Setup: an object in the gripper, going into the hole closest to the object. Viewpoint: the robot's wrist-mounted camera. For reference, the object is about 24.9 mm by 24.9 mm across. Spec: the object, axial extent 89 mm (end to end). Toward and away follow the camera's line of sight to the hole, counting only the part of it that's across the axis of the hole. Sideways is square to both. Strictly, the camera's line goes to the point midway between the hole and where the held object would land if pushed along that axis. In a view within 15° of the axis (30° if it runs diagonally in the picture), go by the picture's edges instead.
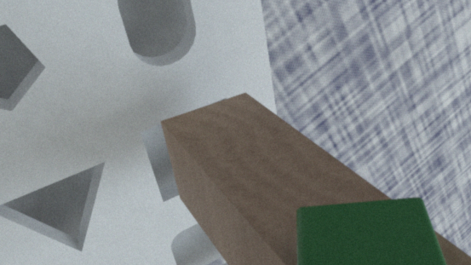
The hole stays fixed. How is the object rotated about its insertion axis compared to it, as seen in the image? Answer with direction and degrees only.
clockwise 3 degrees
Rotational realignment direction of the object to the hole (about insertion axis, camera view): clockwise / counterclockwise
counterclockwise
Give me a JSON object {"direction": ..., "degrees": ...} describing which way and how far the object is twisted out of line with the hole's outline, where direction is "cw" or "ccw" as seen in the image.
{"direction": "cw", "degrees": 3}
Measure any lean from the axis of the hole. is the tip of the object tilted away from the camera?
yes
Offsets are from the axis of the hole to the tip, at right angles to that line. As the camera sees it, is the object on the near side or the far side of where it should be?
the near side
